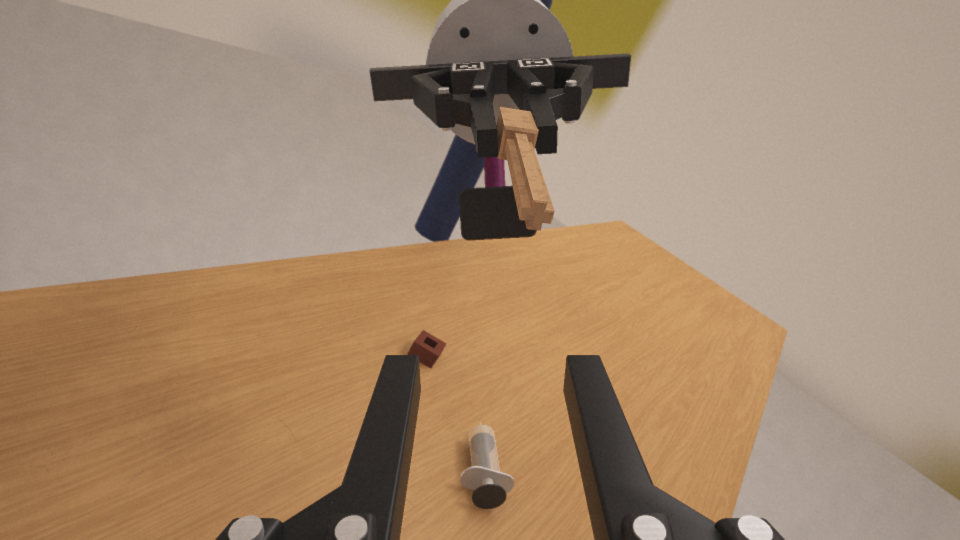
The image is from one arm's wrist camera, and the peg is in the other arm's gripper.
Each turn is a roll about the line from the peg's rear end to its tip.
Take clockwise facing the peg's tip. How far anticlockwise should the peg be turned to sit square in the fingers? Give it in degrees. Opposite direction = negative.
12

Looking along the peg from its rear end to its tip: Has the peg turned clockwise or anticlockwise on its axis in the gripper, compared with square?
Anticlockwise

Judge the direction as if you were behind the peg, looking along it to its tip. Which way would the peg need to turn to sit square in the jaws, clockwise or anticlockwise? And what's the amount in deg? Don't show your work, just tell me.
Clockwise, 12°
